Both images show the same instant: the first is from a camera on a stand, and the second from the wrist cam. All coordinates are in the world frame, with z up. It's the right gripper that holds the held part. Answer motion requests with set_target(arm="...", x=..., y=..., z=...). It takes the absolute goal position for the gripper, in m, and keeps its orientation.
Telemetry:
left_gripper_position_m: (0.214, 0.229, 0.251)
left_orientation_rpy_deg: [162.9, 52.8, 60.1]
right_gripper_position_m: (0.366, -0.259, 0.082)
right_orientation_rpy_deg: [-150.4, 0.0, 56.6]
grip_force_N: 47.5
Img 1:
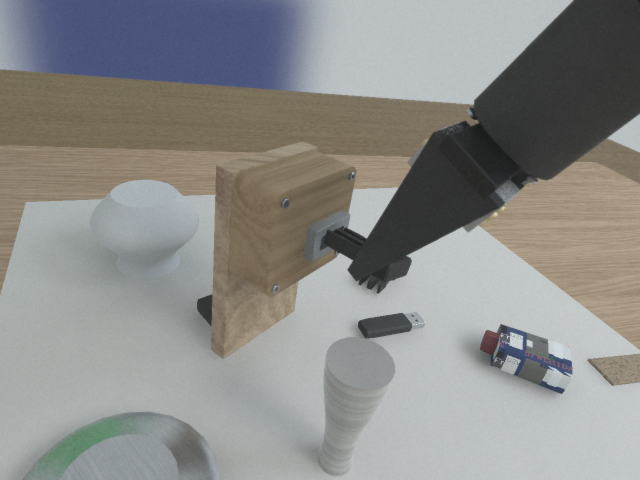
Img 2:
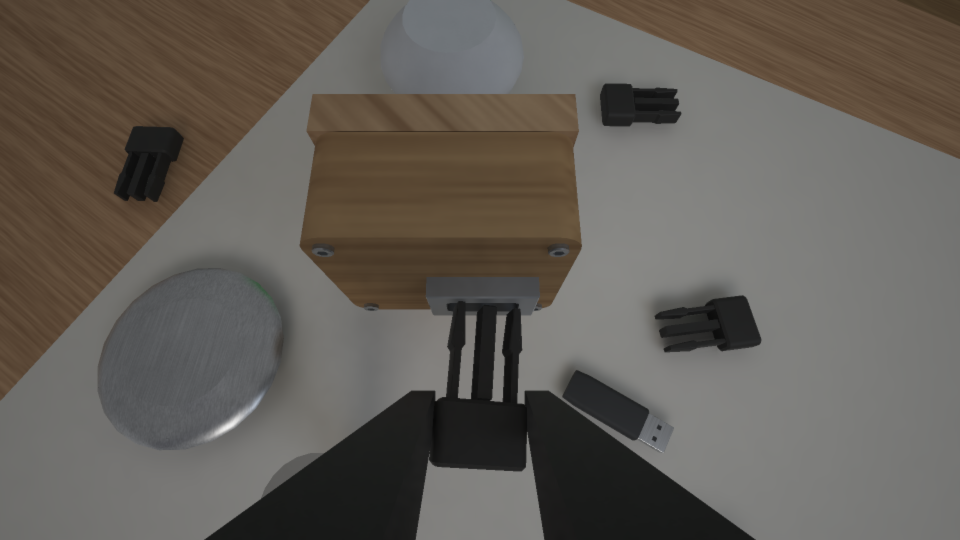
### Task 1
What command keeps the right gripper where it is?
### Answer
set_target(arm="right", x=0.366, y=-0.259, z=0.082)
